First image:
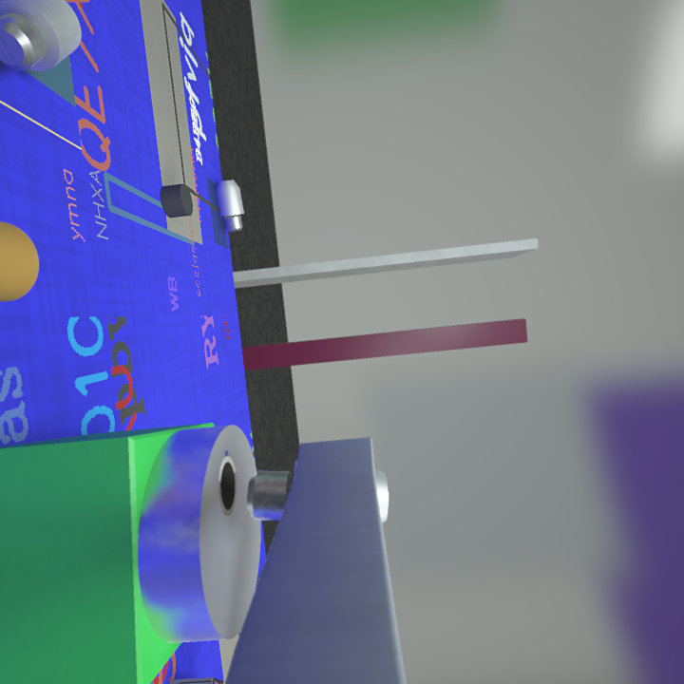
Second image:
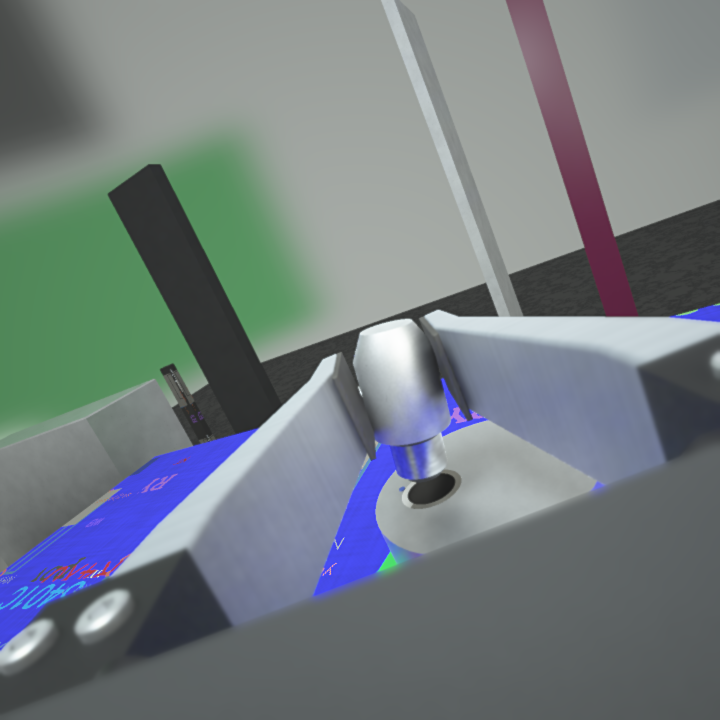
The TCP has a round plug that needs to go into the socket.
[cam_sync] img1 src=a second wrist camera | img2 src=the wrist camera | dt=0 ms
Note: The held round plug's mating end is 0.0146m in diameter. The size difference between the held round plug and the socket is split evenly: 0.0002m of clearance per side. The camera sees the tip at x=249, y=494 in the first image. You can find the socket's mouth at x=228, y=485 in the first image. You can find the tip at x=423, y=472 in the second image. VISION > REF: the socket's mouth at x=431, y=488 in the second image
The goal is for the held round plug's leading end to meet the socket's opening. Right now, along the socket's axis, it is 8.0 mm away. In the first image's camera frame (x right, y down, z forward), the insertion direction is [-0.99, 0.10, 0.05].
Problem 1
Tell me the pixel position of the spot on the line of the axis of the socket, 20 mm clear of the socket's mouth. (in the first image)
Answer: x=289, y=480
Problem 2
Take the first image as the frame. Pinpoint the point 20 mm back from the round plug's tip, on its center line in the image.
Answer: x=313, y=495
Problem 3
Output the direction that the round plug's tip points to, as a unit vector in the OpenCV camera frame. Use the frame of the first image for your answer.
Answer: [-1.00, -0.03, -0.03]
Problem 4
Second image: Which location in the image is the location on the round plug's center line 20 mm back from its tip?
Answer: x=406, y=406
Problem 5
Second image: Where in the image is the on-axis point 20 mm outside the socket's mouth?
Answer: x=405, y=429
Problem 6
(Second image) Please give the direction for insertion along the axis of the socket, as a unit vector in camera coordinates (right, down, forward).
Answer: [0.40, 0.89, 0.22]
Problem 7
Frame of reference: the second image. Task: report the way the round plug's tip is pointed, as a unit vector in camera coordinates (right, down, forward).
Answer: [0.26, 0.94, 0.21]
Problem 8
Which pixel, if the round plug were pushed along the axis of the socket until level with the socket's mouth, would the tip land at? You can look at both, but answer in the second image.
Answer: x=434, y=496
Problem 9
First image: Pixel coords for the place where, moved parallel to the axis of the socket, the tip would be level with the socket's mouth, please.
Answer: x=224, y=496
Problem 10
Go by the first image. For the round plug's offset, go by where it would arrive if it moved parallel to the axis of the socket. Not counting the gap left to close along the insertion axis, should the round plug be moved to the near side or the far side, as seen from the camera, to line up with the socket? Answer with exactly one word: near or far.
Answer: far
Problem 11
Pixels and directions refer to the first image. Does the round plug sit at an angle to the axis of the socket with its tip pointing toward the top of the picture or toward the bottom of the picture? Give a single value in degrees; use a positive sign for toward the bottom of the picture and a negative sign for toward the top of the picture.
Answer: -5.6
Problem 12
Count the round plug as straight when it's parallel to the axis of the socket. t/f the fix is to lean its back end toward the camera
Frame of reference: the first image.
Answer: true
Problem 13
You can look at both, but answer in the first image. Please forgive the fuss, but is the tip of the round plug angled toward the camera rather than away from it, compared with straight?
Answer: Yes
